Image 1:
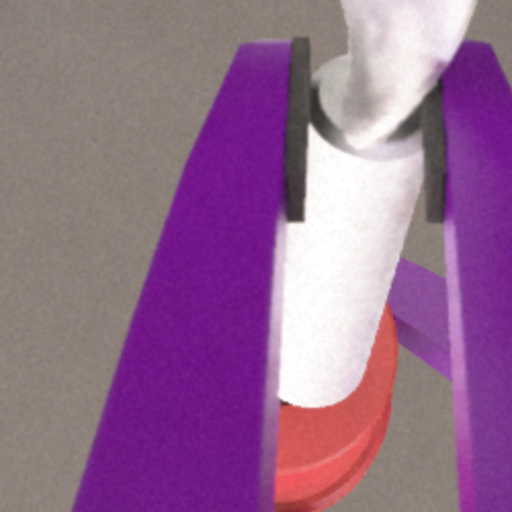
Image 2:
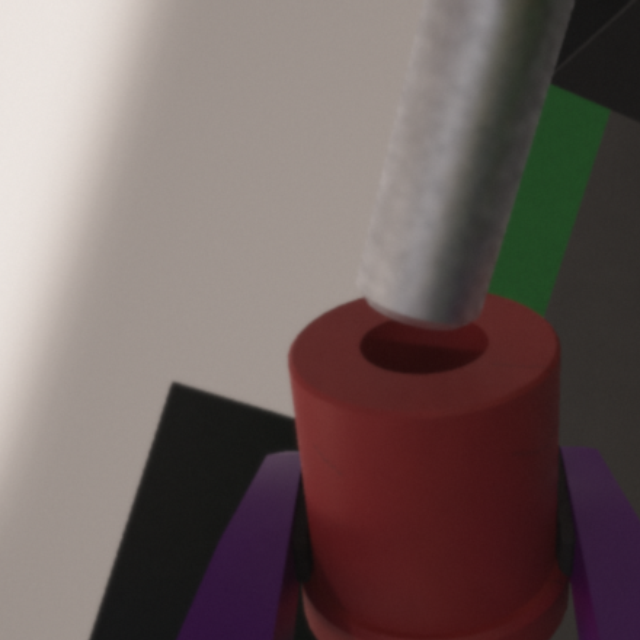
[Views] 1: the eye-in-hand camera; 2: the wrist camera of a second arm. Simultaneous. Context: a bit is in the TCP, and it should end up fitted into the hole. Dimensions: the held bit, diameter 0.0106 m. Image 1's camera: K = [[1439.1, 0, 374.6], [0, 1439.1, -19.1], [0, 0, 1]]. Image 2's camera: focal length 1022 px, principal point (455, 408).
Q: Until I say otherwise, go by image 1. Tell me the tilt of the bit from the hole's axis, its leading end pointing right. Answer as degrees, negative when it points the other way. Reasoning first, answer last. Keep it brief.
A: Leading end at (309, 361)
30 mm back along its center line: (355, 175)
If it were straight, that would be at (325, 279)
The difference has a component of 30.2 px right
At about 12.7 px/mm, that's 30.2 / 12.7 = 2.4 mm
Its tail end leans asin(2.4 / 30) = 5° that way, so its leading end points left
Answer: -5
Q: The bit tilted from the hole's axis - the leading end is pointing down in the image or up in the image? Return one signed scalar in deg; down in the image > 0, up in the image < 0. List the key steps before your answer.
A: Leading end at (309, 361)
30 mm back along its center line: (355, 175)
If it were straight, that would be at (325, 279)
The difference has a component of 110.3 px up in the image
At about 12.36 px/mm, that's 110.3 / 12.36 = 8.9 mm
Its tail end leans asin(8.9 / 30) = 17° that way, so its leading end points down in the image
Answer: 17
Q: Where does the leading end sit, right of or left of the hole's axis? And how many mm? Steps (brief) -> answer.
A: Leading end at (309, 361), hole at (277, 347)
Gap along the axis ≈ 5.2 mm
Pushed straight in, it lands at (307, 372)
Its miss has a component of 30.2 px right
Scale that way ≈ 10.12 px/mm
Offset = 30.2 / 10.12 = 3.0 mm
Answer: right, 3.0 mm
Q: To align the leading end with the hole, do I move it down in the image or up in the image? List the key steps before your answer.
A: Leading end at (309, 361), hole at (277, 347)
Gap along the axis ≈ 5.2 mm
Pushed straight in, it lands at (307, 372)
Its miss has a component of 24.6 px down in the image
Scale that way ≈ 10.24 px/mm
Offset = 24.6 / 10.24 = 2.4 mm
Answer: up
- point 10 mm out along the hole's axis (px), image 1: (280, 324)
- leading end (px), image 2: (415, 307)
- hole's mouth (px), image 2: (424, 342)
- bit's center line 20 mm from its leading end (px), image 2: (482, 62)
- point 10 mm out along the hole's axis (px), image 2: (418, 236)
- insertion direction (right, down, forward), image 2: [0.03, 0.85, 0.52]
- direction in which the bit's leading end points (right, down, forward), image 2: [-0.26, 0.87, 0.41]
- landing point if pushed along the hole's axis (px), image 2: (418, 363)
